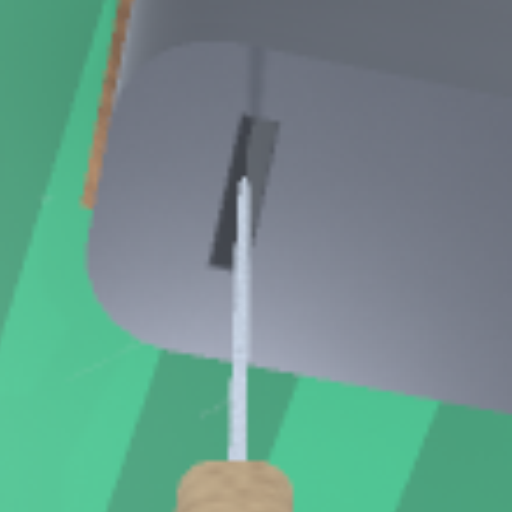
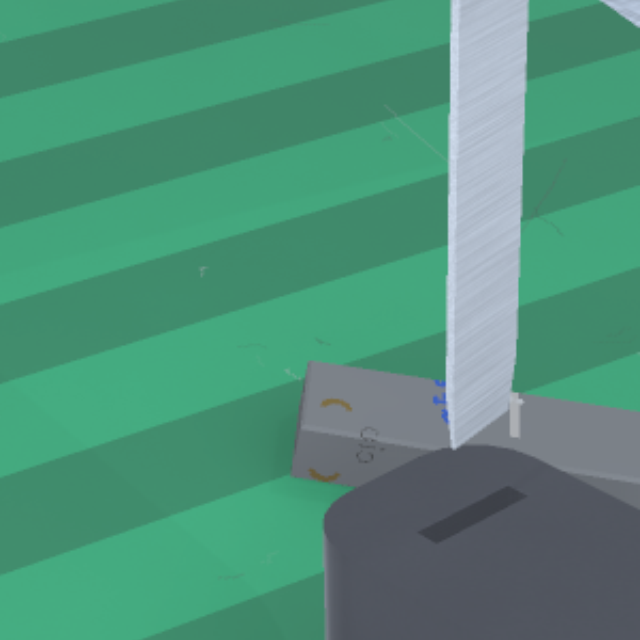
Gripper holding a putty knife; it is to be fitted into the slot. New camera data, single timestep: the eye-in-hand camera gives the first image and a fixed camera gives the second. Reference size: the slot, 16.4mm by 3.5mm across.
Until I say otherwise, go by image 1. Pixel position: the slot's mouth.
[243, 195]
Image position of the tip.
[244, 235]
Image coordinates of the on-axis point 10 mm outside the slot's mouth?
[242, 234]
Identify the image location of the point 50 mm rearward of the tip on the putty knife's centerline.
[237, 499]
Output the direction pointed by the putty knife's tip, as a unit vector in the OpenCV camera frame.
[0.00, -0.45, 0.89]
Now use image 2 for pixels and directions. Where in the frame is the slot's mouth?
[473, 512]
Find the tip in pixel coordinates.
[480, 428]
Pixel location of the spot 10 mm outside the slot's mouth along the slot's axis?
[474, 447]
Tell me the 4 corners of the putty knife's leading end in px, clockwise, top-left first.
[451, 448], [504, 408], [508, 409], [455, 449]
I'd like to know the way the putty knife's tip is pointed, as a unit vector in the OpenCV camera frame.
[0.12, 0.86, 0.50]
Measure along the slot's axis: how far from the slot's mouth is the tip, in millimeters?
12 mm
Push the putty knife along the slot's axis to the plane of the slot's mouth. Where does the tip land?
[478, 509]
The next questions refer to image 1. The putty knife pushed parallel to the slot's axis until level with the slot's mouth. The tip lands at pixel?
[245, 187]
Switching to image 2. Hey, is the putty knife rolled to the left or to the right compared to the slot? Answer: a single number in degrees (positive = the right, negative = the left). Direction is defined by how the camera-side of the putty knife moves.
11
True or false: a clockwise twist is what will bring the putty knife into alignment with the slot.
True
